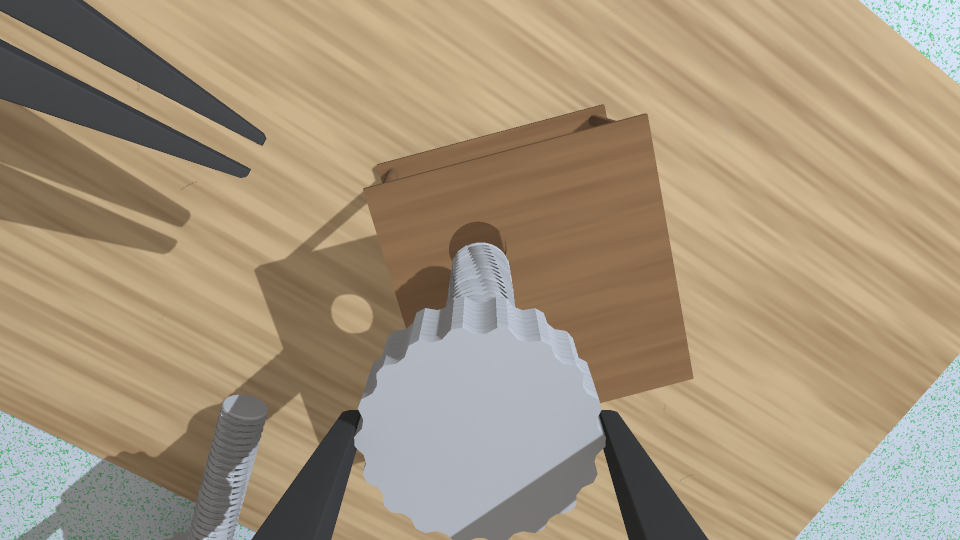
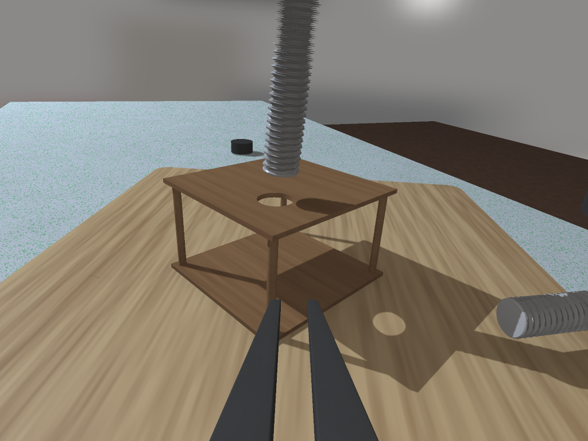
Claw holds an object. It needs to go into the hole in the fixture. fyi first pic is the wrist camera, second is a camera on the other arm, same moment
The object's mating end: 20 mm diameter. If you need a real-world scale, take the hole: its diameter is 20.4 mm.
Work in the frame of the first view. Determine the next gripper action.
Tilt the object's back end 4° right, pivoting on its tip. Move the object 0.6 mm right and 2.5 mm to the near side. Then guide it straight in.
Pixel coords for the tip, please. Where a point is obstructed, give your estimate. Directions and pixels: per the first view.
[480, 269]
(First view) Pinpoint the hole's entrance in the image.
[477, 249]
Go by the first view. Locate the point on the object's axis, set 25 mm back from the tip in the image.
[480, 296]
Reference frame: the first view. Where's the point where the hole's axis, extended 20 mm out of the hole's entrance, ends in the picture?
[481, 265]
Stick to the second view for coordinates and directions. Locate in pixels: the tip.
[280, 171]
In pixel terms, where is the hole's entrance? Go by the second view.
[275, 199]
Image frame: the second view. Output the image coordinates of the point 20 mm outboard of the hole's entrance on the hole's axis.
[276, 163]
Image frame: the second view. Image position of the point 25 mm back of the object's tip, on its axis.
[285, 124]
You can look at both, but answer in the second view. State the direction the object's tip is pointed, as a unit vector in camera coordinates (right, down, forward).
[-0.12, 0.89, 0.44]
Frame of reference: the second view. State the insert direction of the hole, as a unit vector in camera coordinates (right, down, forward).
[-0.05, 0.91, 0.41]
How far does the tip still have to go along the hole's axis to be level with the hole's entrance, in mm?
15.7 mm
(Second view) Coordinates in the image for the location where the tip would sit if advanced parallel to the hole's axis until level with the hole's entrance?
[279, 198]
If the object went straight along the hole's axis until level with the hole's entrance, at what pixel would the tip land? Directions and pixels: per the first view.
[477, 256]
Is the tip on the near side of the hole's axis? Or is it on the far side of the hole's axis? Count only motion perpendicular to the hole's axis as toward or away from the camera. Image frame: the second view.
far side
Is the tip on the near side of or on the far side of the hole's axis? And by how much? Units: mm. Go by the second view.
1.2 mm to the far side
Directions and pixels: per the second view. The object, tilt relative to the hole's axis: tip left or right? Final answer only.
left
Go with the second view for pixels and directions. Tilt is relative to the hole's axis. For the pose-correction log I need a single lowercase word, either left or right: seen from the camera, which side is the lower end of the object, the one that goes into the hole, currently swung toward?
left
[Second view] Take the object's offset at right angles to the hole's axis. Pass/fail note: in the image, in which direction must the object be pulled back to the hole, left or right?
Left
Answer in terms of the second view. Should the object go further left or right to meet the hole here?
left
